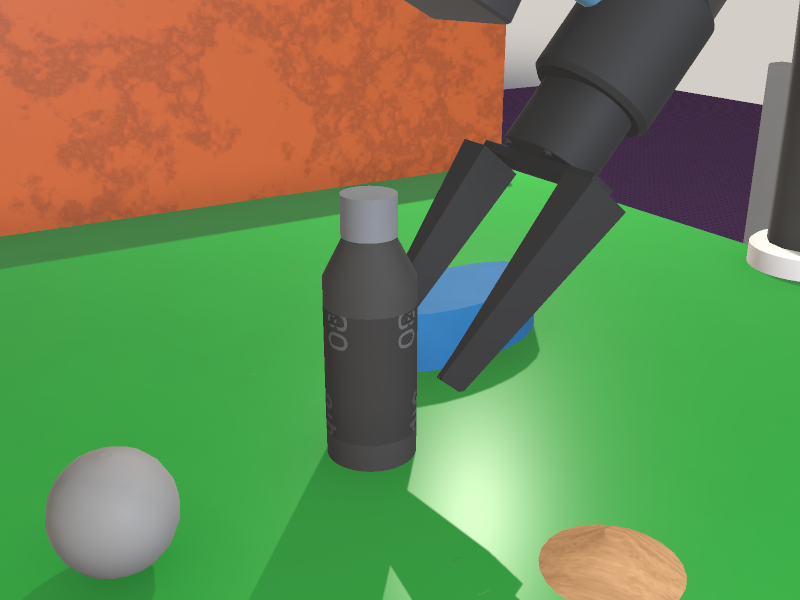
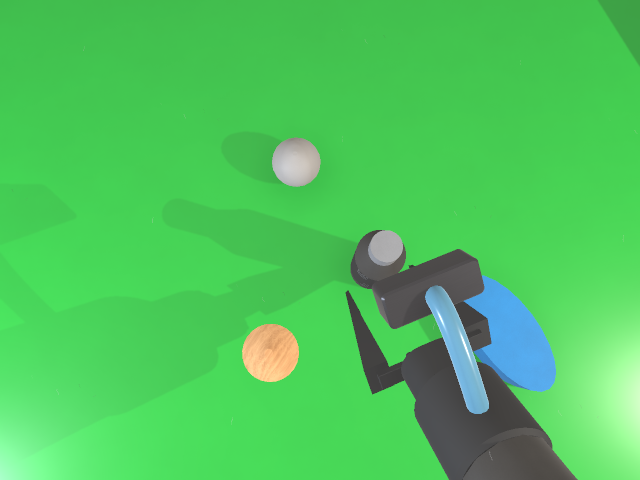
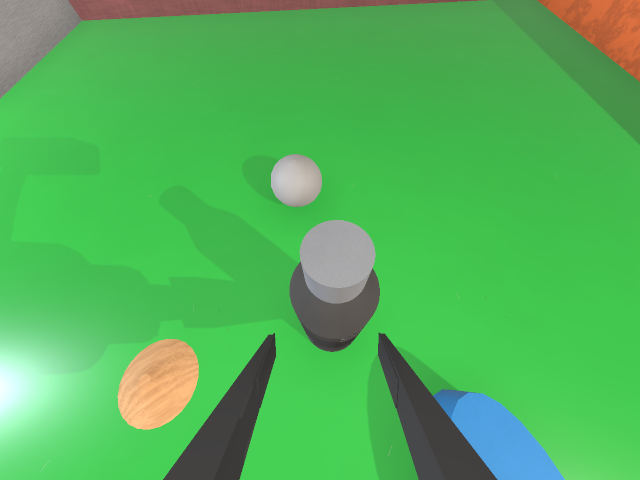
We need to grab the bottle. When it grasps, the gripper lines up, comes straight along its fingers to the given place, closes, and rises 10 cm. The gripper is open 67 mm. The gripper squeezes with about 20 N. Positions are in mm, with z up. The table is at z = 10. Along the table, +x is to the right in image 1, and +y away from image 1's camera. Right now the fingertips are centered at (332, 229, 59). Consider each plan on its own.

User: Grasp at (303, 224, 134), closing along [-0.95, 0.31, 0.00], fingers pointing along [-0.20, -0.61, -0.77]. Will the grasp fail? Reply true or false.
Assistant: false

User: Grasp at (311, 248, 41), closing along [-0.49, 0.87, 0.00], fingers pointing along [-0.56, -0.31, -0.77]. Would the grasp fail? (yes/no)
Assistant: yes

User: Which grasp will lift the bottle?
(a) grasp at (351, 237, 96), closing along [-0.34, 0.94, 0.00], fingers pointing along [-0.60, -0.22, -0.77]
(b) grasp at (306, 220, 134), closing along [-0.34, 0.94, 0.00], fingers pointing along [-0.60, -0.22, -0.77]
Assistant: (b)

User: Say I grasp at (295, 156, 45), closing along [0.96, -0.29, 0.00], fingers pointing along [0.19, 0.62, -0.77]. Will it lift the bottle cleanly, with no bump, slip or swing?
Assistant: No.

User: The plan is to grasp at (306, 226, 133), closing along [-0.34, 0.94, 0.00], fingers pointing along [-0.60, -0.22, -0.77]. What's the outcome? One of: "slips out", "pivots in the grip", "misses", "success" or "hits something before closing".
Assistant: success

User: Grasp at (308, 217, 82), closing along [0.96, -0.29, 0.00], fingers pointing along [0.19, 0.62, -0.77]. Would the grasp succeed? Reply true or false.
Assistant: true

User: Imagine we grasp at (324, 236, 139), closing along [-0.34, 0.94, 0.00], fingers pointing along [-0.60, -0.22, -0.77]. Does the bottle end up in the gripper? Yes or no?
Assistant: No

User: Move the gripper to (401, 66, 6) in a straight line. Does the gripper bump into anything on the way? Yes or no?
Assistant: Yes

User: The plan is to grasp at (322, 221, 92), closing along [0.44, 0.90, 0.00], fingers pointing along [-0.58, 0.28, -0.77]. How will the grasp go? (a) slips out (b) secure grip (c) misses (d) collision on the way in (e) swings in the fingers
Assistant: b

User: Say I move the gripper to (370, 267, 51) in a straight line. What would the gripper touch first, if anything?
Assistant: Nothing
